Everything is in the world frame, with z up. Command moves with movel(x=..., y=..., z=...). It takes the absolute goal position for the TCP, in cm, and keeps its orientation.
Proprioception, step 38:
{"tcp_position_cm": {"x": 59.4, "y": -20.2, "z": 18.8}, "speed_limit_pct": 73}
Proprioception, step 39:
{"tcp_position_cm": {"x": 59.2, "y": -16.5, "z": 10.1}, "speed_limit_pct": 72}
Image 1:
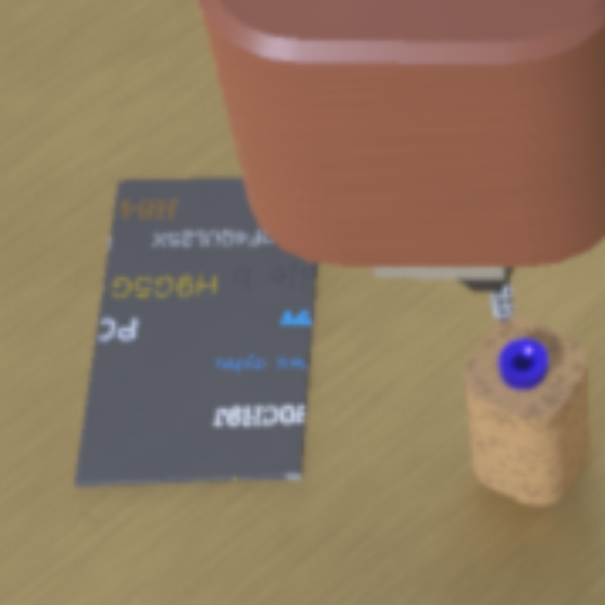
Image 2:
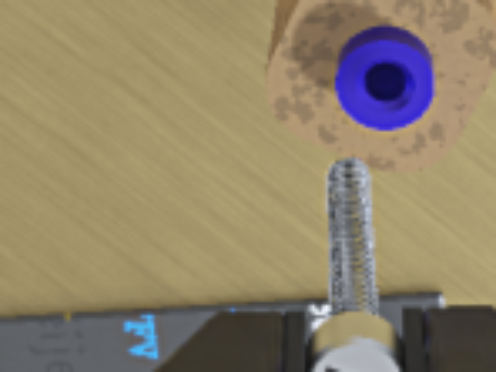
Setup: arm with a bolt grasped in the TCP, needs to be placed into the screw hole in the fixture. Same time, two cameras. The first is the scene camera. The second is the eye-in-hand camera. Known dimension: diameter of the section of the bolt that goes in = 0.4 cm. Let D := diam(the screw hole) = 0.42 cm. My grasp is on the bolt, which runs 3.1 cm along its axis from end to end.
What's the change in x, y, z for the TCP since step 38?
{"x": -0.2, "y": 3.7, "z": -8.7}
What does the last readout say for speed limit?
72%
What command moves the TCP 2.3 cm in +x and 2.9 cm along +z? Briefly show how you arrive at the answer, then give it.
Now at {"x": 59.2, "y": -16.5, "z": 10.1}
Move by {"x": 2.3, "y": 0.0, "z": 2.9}
x: 59.2 + 2.3 = 61.5
y: -16.5 + 0.0 = -16.5
z: 10.1 + 2.9 = 13.0
Answer: movel(x=61.5, y=-16.5, z=13.0)
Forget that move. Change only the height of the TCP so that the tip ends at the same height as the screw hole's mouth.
movel(x=59.2, y=-16.5, z=9.0)
